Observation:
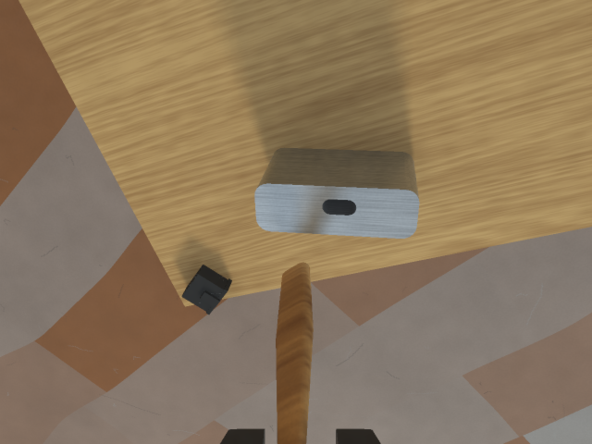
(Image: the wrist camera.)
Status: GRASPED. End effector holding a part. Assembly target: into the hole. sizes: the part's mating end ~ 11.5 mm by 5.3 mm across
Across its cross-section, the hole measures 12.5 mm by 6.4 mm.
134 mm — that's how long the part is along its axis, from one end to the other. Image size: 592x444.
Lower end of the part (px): (296, 269)
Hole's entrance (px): (339, 207)
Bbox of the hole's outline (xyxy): [322, 199, 356, 215]
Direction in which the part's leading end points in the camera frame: [0.00, -0.25, 0.97]
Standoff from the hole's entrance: 6.1 mm
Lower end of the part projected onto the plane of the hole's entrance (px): (298, 260)

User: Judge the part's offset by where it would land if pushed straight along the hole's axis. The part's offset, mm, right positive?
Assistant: -11.0 mm

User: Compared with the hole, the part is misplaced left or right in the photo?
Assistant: Left

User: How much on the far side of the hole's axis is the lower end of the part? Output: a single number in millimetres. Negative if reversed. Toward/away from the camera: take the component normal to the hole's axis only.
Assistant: 27.1

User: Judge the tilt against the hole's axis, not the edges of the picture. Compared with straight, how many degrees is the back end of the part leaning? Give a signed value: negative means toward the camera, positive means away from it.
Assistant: -16°

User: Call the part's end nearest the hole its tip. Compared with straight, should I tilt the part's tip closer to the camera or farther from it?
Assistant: Closer to the camera.

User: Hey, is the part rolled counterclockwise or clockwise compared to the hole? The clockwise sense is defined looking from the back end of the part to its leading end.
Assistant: Counterclockwise

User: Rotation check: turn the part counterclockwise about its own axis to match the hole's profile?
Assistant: No

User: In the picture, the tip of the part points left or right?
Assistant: left

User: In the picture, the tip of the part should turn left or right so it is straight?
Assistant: right
